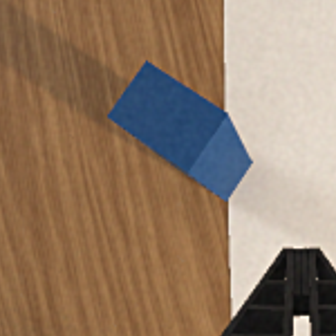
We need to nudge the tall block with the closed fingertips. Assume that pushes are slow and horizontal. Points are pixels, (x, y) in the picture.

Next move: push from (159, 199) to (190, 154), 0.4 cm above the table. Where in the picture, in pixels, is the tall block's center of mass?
(193, 144)

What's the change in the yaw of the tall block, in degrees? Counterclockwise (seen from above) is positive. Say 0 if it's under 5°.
-25
